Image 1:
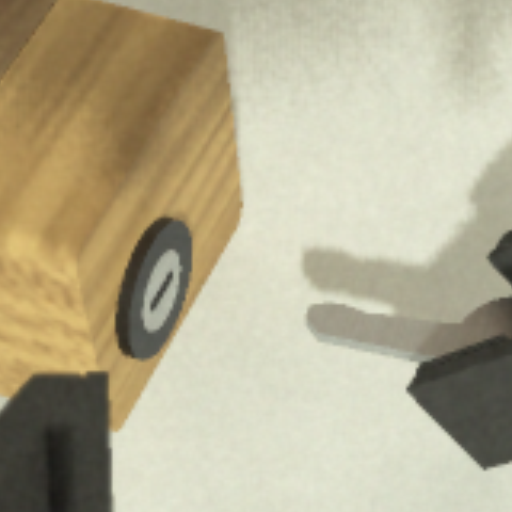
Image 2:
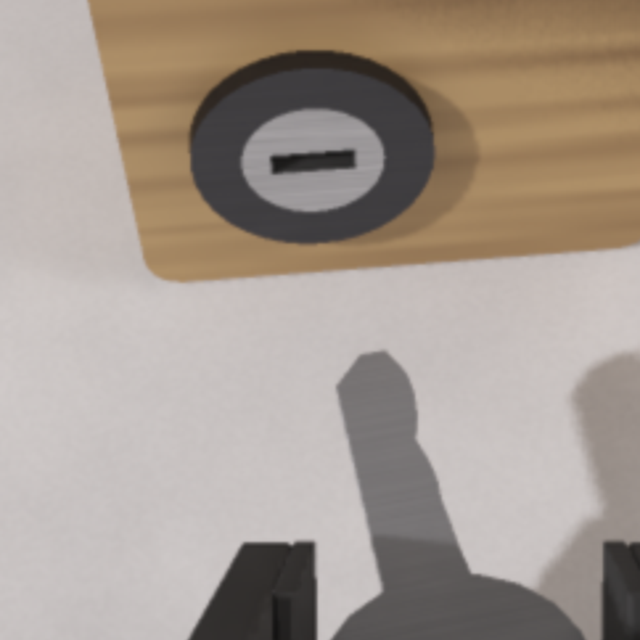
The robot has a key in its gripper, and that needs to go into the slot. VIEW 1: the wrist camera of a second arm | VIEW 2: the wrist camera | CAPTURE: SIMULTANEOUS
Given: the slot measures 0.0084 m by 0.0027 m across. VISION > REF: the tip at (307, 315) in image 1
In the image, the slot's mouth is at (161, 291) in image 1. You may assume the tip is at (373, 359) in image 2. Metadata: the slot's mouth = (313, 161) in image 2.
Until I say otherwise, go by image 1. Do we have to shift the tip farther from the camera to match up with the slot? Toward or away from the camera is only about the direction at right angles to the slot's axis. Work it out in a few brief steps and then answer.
Image 1: tip at (307, 315), slot at (161, 291)
Image 2: tip at (373, 359), slot at (313, 161)
Let g be the gap along the axis, d the offset away from image 1's camera, and s the offset downward in image 1
s ≈ -3.1 mm
In image 1 it looks 24.0 mm out along the axis: 0.94 g + 0.35 d = 24.0
In image 2 it looks 3.9 mm across the axis (right is positive): 0.59 d - 0.81 s = 3.9
Solving: g = 24.7 mm, d = 2.4 mm
Final answer: no

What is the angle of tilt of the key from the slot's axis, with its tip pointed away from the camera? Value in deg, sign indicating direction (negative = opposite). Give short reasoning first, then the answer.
If it were straight, the key would be seen about 74° from end-on
It's seen about 79° from end-on
Its tail end leans 79 - 74 = 5° farther from the camera, so its tip points closer to the camera
Final answer: -5

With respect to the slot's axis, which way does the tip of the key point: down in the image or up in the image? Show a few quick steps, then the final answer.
Tip at (307, 315)
20 mm back along its center line: (425, 339)
If it were straight, that would be at (421, 348)
The difference has a component of 10.0 px up in the image
At about 6.17 px/mm, that's 10.0 / 6.17 = 1.6 mm
Its tail end leans asin(1.6 / 20) = 5° that way, so its tip points down in the image
Final answer: down
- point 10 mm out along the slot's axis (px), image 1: (216, 307)
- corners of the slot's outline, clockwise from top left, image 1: (171, 267), (173, 278), (151, 314), (149, 304)
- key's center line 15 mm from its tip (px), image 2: (406, 494)
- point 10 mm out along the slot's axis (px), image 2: (320, 239)
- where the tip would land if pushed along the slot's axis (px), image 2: (352, 159)
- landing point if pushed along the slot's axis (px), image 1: (171, 274)

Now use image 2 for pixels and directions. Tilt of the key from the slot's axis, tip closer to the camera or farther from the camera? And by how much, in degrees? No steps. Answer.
1° closer
